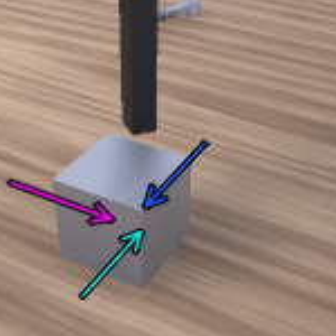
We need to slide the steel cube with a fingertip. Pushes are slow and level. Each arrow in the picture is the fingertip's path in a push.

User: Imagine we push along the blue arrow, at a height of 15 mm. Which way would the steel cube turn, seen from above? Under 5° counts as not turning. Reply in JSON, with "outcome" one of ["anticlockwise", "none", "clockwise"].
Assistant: {"outcome": "clockwise"}
